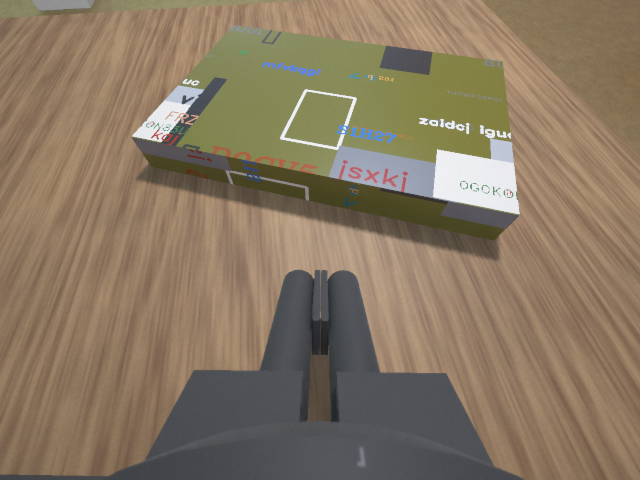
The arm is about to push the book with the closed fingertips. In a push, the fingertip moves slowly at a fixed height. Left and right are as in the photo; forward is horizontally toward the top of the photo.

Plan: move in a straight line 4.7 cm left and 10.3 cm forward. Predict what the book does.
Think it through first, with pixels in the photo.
The push goes from [320, 284] to [235, 111].
In the photo, it goes mostly up.
The center of mass is at [337, 111]. Projected to the push's height, it's at [337, 104].
The push's line passes left of the center of mass.
Pushing up, left of the center of mass, turns it clockwise.
Answer: It slides, and turns clockwise by about 25° (seen from above).

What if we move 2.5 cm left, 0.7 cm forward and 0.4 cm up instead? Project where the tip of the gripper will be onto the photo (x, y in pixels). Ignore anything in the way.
[254, 261]

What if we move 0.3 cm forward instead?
[320, 276]

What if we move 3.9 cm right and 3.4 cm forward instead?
[409, 211]

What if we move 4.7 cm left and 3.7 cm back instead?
[167, 398]

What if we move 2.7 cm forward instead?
[320, 224]
